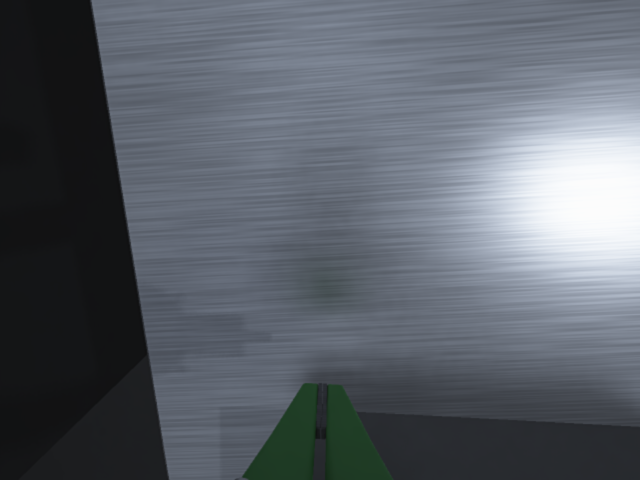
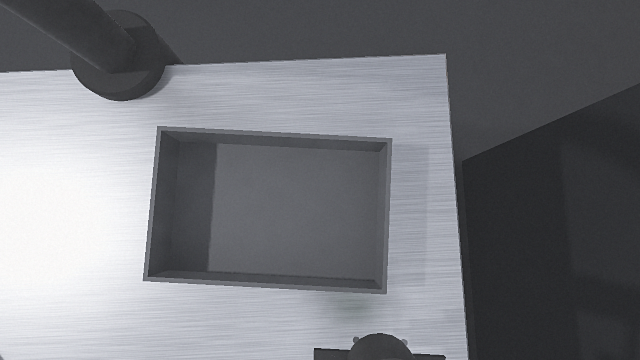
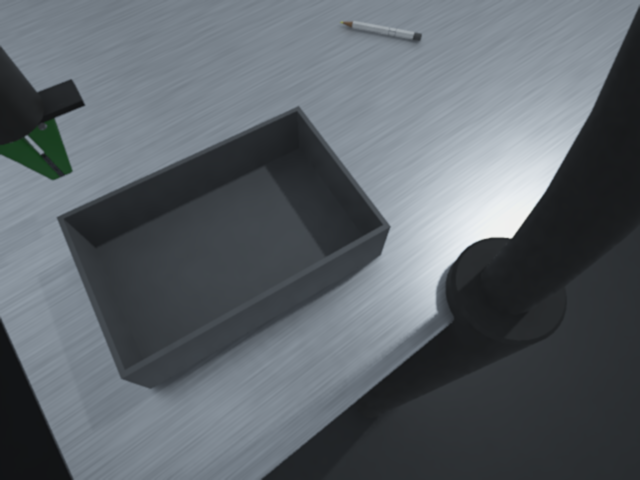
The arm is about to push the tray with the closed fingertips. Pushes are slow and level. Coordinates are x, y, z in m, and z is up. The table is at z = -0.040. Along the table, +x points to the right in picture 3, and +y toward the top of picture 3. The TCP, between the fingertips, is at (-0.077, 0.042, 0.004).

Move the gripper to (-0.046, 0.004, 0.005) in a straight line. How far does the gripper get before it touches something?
About 0.042 m
